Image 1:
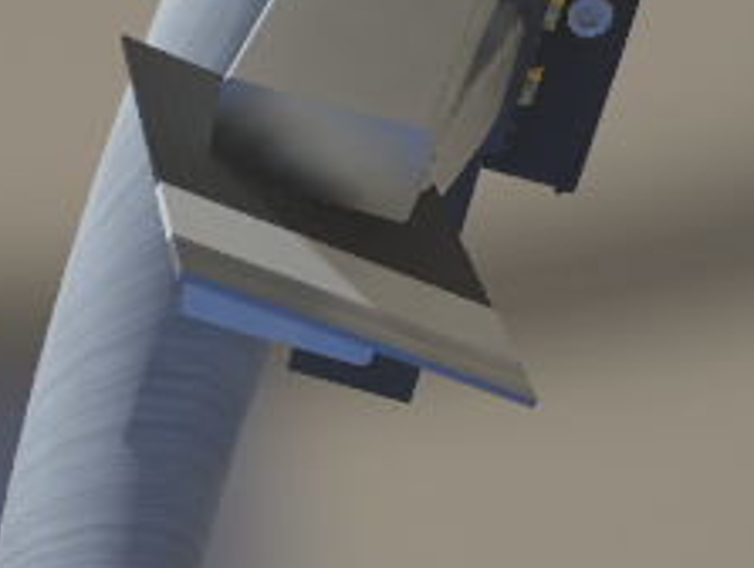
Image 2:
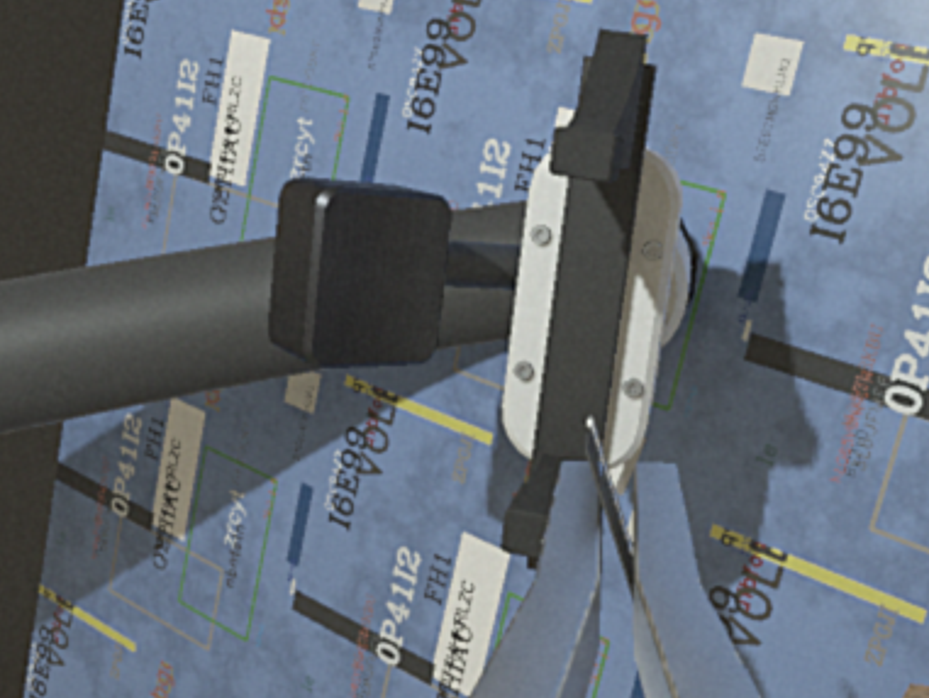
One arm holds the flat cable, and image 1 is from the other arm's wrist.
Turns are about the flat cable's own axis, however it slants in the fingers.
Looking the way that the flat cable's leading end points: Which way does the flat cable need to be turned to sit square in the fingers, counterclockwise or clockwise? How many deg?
clockwise, 18°
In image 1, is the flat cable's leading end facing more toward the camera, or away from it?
toward
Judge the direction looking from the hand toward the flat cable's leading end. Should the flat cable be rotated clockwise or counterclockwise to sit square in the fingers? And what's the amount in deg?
clockwise, 18°
